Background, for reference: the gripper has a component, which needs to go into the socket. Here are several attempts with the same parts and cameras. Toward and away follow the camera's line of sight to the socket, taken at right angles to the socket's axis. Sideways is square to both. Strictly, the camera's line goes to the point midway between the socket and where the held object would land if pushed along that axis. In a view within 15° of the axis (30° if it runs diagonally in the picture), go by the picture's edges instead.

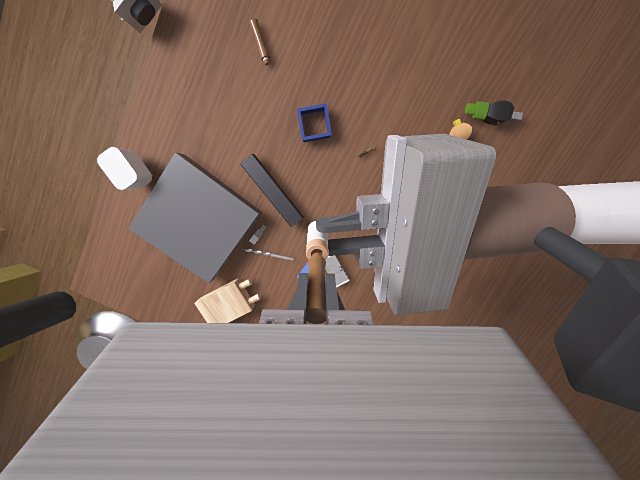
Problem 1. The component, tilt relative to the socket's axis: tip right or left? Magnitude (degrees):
0°

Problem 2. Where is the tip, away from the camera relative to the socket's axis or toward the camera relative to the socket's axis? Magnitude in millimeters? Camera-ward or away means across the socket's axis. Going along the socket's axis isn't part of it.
0 mm

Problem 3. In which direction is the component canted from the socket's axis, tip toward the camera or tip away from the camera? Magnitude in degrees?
0°
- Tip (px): (317, 256)
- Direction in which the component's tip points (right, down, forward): [0.00, -0.52, 0.86]

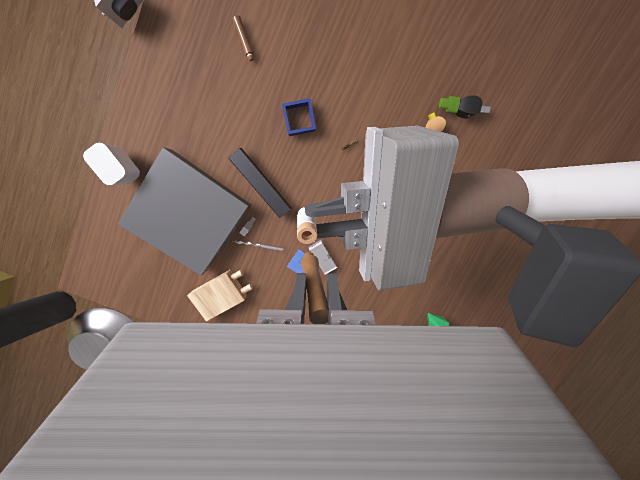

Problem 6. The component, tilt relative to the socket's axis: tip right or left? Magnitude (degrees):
Left, 6°

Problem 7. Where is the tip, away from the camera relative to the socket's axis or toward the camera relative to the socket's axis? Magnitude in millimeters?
0 mm

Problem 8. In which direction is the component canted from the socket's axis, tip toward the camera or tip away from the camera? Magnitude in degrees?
Toward, 2°
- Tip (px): (308, 255)
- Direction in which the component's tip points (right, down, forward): [-0.16, -0.54, 0.82]

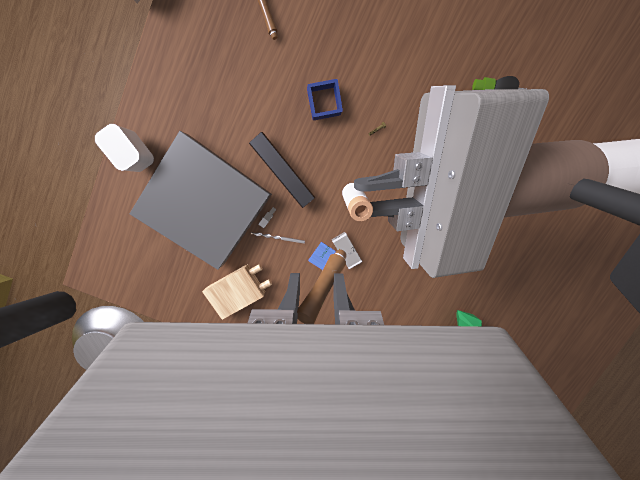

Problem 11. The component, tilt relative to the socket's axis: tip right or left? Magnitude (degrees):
Right, 33°

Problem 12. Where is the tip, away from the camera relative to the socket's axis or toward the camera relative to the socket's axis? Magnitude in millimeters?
Away, 15 mm

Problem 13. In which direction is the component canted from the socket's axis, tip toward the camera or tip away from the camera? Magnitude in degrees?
Toward, 1°
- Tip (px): (341, 253)
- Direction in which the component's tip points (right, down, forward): [0.44, -0.63, 0.64]

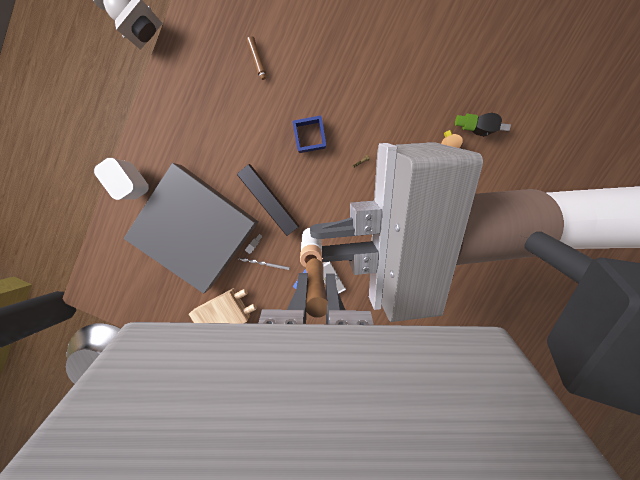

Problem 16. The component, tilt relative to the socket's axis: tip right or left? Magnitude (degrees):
Left, 2°

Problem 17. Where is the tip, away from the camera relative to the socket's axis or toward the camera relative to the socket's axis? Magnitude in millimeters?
Away, 1 mm

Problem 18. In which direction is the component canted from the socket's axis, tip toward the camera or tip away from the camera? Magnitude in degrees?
Away, 9°
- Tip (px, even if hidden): (314, 262)
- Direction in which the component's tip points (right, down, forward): [-0.05, -0.33, 0.94]
